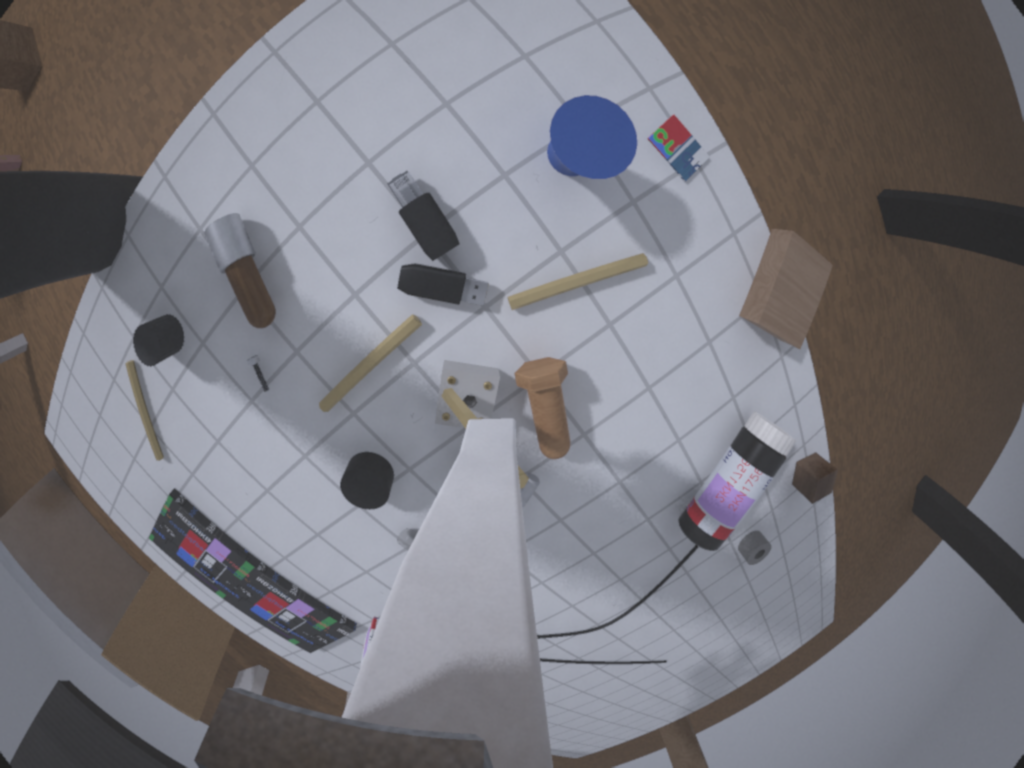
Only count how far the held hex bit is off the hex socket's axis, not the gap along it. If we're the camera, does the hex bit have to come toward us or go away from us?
away from us

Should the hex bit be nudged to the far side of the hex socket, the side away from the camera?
Yes

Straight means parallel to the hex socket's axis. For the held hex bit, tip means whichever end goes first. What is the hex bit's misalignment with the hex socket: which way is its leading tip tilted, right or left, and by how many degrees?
Left, 20 degrees

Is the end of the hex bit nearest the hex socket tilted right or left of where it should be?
left

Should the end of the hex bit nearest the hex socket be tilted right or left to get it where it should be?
right

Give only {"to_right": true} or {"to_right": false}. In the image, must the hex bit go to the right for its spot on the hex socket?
{"to_right": true}

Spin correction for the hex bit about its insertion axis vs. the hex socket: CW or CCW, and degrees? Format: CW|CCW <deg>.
CW 13

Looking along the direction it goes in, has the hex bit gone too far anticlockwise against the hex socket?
Yes

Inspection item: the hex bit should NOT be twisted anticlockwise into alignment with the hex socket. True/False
True
